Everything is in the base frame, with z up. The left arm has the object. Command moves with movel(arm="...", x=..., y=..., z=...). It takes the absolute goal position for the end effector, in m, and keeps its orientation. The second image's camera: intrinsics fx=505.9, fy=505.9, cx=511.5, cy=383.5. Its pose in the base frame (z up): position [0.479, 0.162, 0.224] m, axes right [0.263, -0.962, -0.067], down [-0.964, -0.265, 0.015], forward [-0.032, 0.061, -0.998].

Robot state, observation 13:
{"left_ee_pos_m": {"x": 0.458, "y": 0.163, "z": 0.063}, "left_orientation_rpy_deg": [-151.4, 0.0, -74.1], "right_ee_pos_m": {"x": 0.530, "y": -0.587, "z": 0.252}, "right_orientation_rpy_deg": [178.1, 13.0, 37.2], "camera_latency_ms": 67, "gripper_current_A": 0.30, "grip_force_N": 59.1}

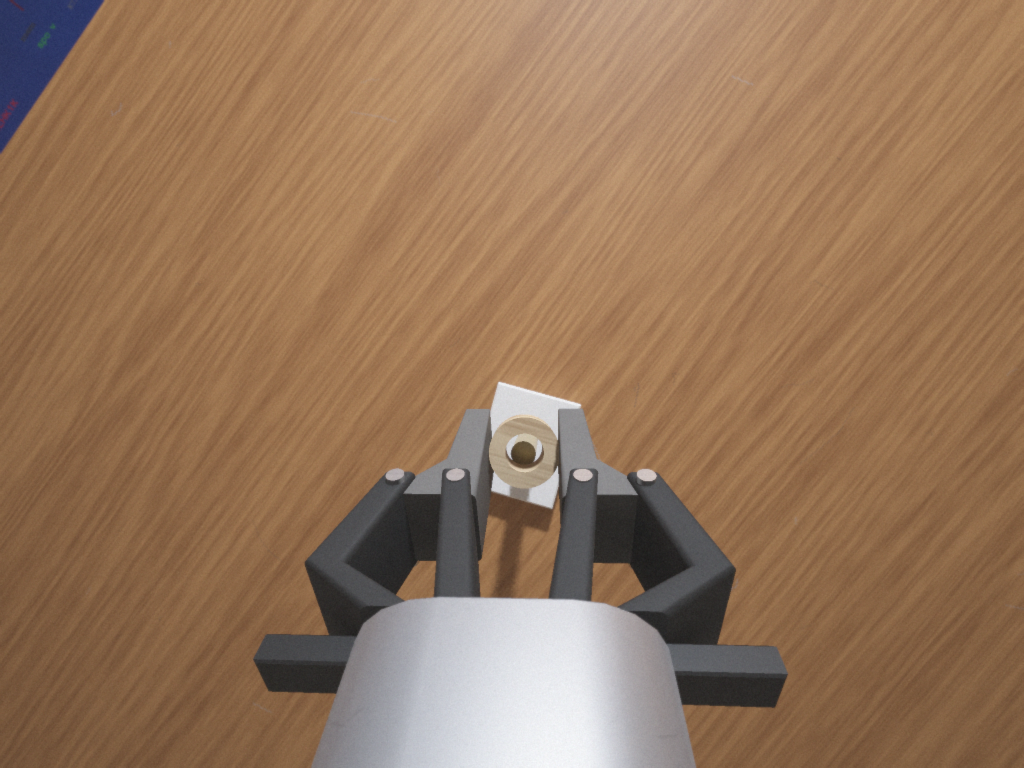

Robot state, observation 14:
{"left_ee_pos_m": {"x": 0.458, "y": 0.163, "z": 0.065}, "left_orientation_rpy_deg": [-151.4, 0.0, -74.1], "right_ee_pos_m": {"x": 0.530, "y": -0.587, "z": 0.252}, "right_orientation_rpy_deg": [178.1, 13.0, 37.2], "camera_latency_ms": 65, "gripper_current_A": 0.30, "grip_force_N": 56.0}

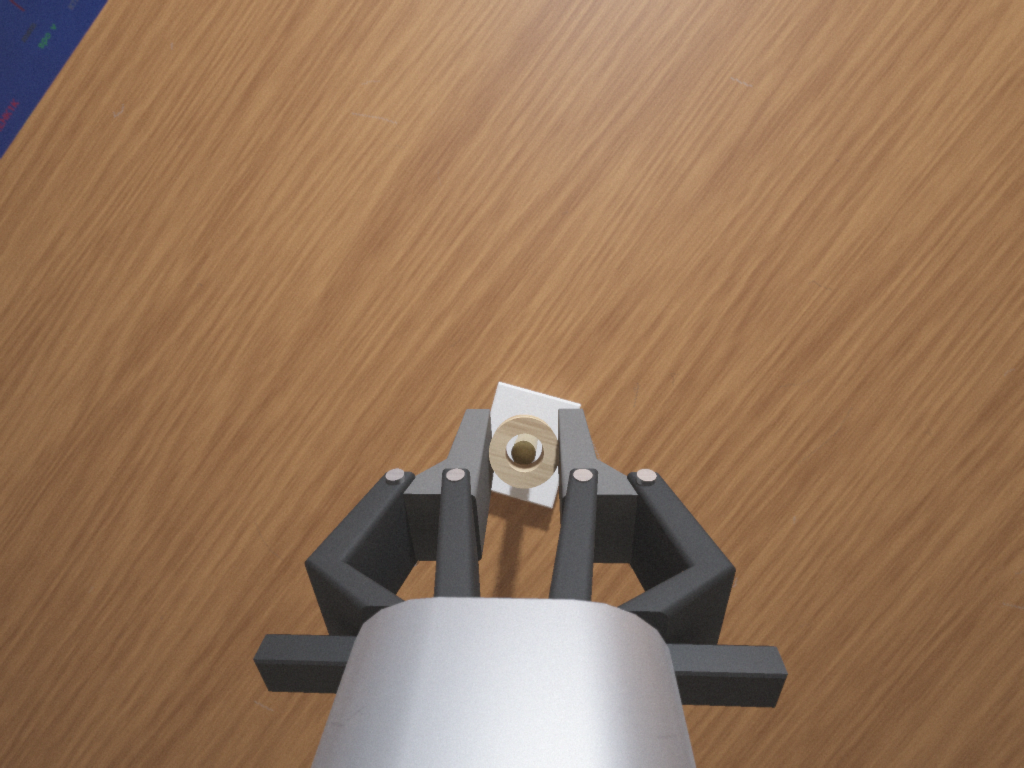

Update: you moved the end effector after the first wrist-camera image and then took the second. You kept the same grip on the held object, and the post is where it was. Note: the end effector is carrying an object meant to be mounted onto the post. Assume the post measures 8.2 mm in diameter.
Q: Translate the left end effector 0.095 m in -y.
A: movel(arm="left", x=0.458, y=0.068, z=0.065)
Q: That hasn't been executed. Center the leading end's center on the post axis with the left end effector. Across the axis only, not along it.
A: movel(arm="left", x=0.455, y=0.163, z=0.065)
